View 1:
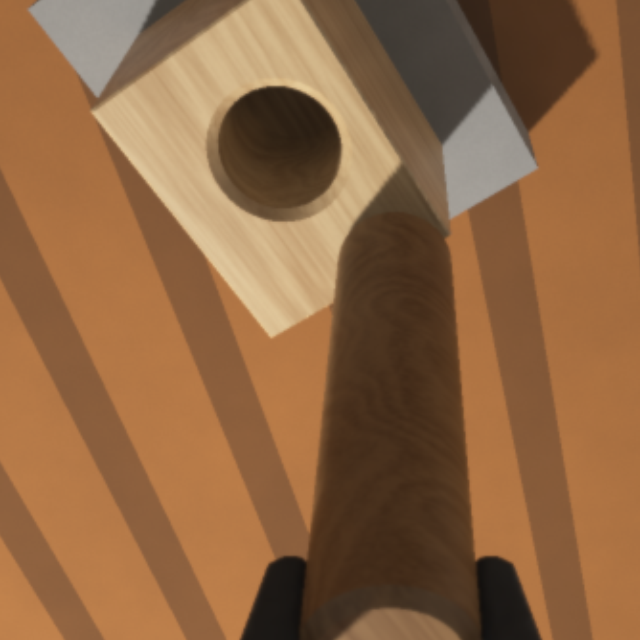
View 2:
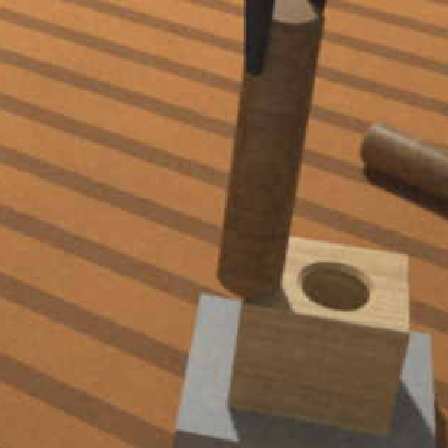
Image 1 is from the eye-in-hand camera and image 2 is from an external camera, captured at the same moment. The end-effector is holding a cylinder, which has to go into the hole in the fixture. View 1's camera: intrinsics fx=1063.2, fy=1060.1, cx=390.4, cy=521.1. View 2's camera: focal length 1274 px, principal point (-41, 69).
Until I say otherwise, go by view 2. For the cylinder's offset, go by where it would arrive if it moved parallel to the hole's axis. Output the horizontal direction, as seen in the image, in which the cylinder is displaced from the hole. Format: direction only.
left

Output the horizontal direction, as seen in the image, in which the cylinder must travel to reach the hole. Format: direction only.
right
